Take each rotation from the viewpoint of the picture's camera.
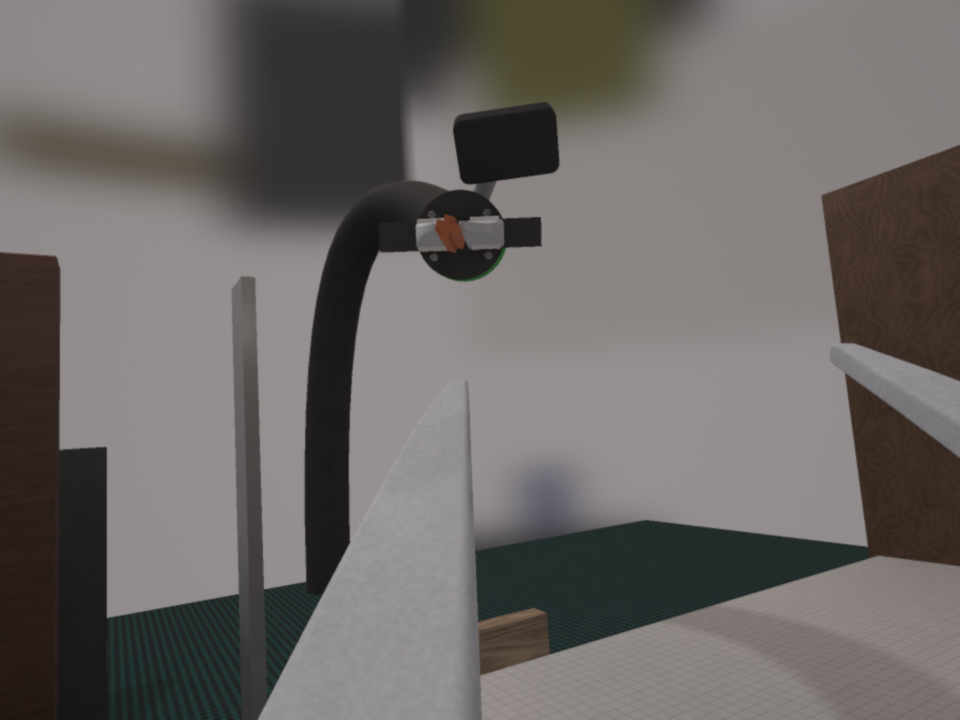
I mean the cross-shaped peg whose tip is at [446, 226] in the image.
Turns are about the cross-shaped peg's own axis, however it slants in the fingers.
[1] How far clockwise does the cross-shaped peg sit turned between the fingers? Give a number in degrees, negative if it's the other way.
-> 19

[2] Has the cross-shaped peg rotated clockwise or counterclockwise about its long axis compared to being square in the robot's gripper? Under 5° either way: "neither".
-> clockwise
